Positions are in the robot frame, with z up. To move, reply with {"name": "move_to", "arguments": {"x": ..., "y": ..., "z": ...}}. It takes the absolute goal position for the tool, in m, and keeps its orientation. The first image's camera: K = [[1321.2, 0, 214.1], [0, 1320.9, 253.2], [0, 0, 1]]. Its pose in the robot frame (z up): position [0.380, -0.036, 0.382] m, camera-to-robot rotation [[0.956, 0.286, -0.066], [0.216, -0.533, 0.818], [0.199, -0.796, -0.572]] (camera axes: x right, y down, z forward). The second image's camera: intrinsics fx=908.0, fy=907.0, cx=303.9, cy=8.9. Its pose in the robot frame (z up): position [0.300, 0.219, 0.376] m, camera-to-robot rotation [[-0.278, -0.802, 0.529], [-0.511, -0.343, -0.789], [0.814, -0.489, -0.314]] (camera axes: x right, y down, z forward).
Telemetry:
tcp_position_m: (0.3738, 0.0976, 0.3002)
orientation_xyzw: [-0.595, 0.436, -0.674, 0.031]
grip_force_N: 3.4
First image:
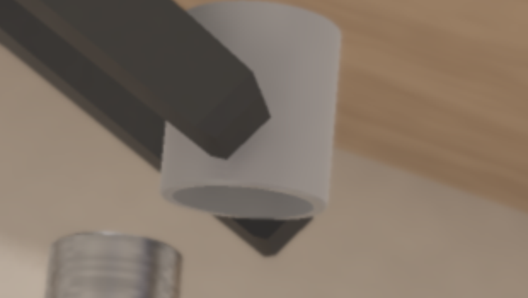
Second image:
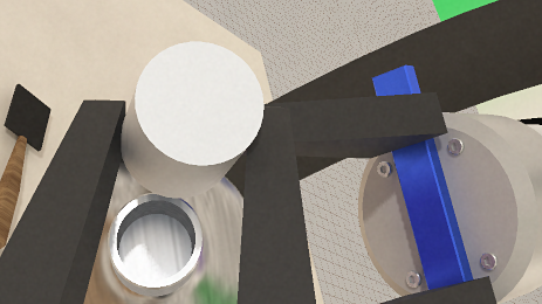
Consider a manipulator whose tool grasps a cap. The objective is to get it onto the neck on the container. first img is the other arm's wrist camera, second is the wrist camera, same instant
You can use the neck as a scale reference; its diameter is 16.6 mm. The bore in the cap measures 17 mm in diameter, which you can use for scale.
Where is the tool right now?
(0.3738, 0.0976, 0.3002)

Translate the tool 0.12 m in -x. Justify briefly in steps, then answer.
Now at (0.3738, 0.0976, 0.3002)
Move by (-0.1200, 0.0000, 0.0000)
x: 0.3738 - 0.1200 = 0.2538
y: 0.0976 + 0.0000 = 0.0976
z: 0.3002 + 0.0000 = 0.3002
Final answer: {"name": "move_to", "arguments": {"x": 0.2538, "y": 0.0976, "z": 0.3002}}

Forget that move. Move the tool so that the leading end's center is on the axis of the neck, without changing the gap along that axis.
{"name": "move_to", "arguments": {"x": 0.3592, "y": 0.0990, "z": 0.2928}}
